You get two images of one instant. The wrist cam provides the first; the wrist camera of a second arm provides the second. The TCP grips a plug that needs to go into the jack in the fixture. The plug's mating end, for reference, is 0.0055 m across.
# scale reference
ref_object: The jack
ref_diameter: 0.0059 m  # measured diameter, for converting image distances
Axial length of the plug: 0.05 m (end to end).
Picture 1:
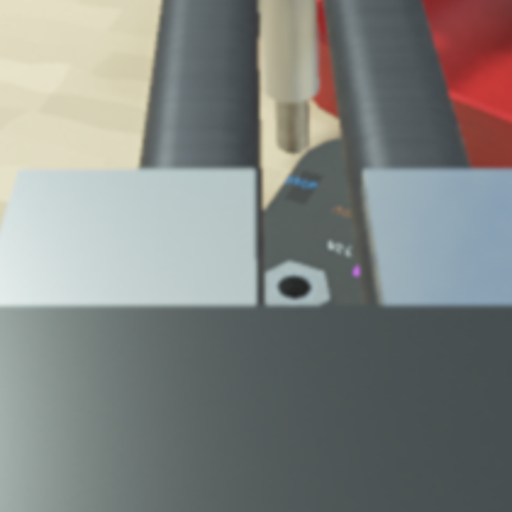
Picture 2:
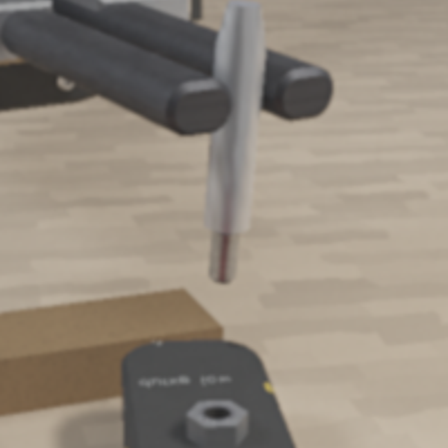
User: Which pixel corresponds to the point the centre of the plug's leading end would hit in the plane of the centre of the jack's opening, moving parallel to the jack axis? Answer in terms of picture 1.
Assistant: x=290, y=288

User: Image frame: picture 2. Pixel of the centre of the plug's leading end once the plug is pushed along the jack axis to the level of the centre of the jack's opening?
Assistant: x=219, y=412

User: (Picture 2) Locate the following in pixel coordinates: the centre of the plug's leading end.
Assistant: x=221, y=280

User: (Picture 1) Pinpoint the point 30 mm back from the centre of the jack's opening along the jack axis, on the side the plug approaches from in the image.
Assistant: x=297, y=140

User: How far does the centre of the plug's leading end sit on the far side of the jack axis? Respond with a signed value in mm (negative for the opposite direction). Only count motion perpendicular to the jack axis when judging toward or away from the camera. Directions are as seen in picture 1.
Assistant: -0.3

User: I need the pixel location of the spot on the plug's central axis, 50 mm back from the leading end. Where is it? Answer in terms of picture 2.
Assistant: x=244, y=3

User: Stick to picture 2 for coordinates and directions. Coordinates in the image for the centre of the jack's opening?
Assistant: x=217, y=413

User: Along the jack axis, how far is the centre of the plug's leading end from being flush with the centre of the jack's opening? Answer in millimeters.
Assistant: 28.9 mm

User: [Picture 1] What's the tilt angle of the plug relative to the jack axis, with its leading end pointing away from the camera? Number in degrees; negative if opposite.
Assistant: -2

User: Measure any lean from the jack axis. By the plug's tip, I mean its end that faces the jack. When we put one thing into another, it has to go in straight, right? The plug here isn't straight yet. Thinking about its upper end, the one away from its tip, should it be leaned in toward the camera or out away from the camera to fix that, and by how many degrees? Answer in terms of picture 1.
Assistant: In toward the camera, 2 degrees.

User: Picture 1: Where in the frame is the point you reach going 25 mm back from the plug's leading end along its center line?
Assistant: x=288, y=8

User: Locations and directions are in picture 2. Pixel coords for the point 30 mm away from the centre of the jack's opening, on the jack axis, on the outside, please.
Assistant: x=219, y=275

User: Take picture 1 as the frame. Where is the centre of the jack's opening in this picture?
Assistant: x=294, y=287

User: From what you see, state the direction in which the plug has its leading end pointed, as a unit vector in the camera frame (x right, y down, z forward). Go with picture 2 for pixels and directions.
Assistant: [-0.08, 0.83, 0.56]

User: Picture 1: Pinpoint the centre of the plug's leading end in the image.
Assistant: x=292, y=147
